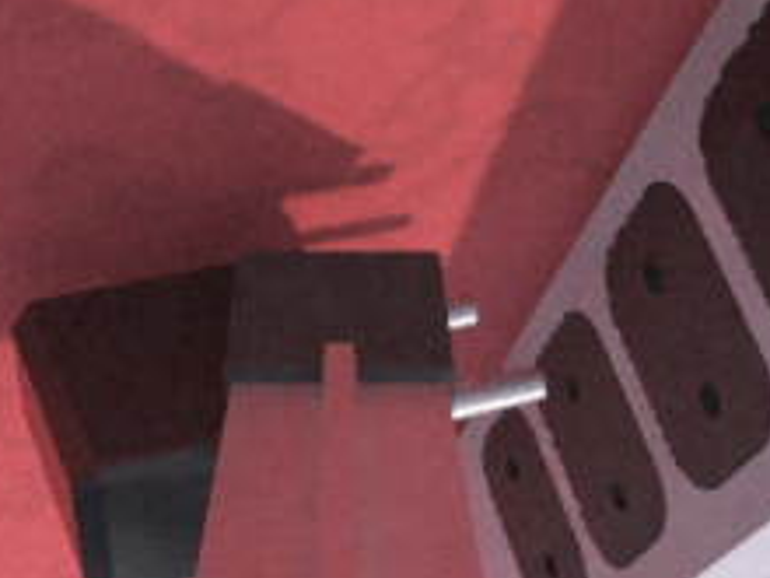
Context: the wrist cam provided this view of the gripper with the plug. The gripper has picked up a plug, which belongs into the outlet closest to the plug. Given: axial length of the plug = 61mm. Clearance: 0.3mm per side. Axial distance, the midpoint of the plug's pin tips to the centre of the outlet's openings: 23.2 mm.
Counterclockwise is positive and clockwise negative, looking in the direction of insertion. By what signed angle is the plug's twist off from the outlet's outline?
+31.6°

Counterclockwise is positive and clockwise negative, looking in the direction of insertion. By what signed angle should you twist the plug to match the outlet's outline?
-31.6°

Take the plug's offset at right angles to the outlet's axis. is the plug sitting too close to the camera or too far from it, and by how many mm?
too far from the camera, 3.5 mm

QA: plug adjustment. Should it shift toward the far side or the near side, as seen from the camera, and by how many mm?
Near side, 3.5 mm

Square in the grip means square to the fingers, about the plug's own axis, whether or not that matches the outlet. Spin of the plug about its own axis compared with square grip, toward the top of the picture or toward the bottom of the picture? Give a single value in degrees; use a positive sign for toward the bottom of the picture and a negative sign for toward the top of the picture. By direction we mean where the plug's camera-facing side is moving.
0.0
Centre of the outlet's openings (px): [681, 338]
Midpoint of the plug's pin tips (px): [505, 343]
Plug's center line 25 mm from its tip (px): [327, 383]
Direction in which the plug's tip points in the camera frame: [0.93, -0.21, 0.31]
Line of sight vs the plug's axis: 65.0°
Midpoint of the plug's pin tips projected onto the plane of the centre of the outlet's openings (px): [660, 307]
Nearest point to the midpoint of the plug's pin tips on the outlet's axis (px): [523, 376]
